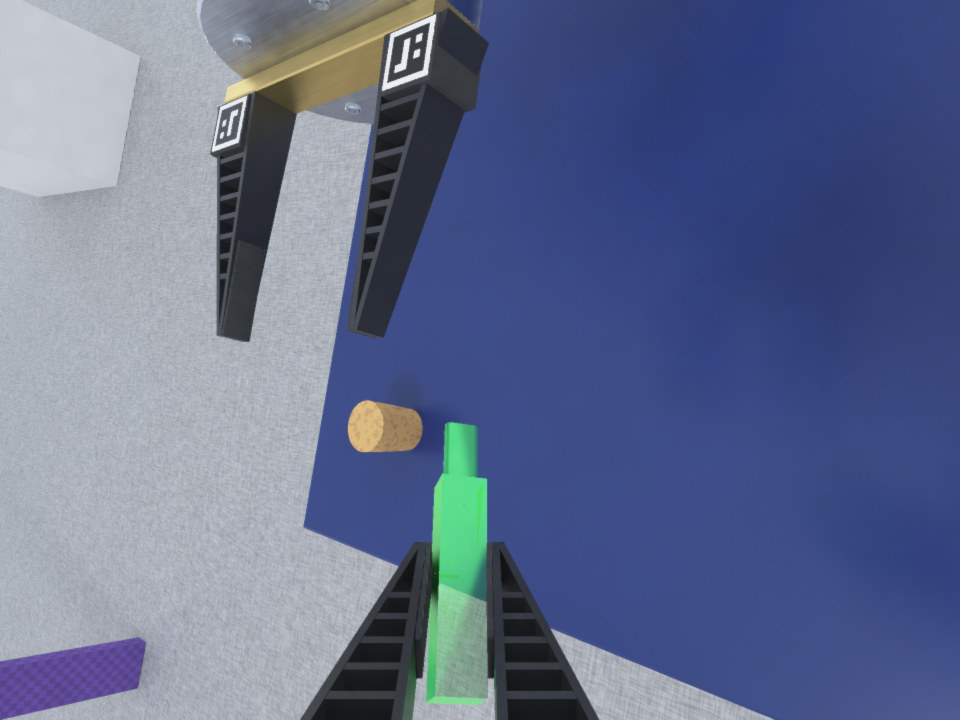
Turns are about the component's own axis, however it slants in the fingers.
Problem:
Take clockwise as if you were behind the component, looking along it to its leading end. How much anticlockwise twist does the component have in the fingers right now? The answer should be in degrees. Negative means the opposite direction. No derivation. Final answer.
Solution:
-16
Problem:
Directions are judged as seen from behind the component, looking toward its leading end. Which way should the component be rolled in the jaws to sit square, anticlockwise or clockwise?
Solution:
anticlockwise
